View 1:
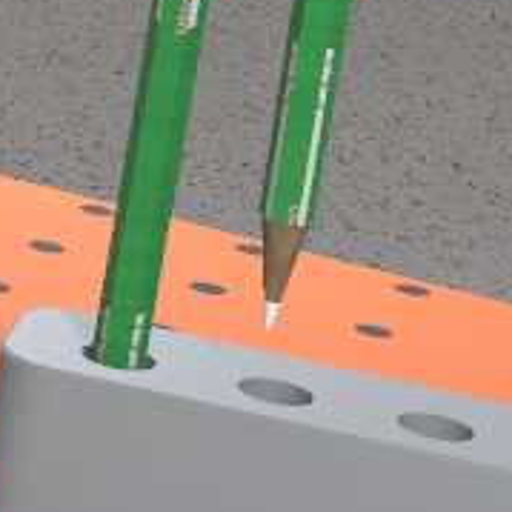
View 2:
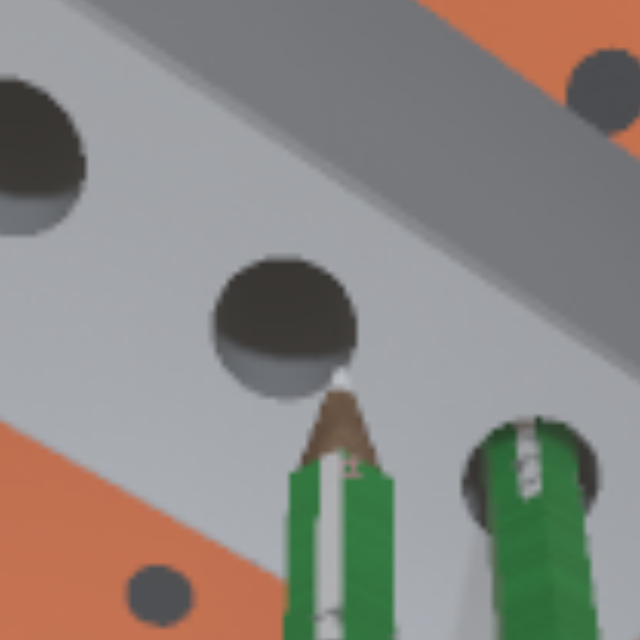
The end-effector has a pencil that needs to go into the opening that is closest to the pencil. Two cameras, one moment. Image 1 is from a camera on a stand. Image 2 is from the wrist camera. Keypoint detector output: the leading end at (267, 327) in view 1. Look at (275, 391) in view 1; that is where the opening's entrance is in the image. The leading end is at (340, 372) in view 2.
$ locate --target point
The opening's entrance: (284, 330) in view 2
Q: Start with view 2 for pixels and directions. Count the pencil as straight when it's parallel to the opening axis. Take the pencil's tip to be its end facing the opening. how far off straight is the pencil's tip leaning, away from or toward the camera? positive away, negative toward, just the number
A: -2°
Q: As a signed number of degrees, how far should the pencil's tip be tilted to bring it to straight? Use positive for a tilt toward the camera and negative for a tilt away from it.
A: -2°
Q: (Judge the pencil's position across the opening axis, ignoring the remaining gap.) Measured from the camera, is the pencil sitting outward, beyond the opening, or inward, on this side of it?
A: Inward
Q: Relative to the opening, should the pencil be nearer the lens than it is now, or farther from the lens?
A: Farther
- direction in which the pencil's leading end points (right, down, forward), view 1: [-0.14, 0.97, 0.19]
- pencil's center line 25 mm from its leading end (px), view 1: (292, 179)
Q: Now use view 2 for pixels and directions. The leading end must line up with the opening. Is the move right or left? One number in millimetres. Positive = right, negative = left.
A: -4.8
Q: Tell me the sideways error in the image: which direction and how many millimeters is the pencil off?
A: Right, 4.8 mm
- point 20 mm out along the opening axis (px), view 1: (296, 276)
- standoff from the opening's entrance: 11.9 mm
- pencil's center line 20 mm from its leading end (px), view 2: (339, 514)
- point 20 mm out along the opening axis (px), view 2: (279, 452)
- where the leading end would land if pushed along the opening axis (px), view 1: (255, 396)
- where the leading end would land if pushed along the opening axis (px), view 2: (340, 302)
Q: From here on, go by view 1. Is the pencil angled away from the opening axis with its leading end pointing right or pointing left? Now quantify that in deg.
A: 1° right
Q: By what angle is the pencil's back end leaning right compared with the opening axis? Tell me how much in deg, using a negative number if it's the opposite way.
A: -1
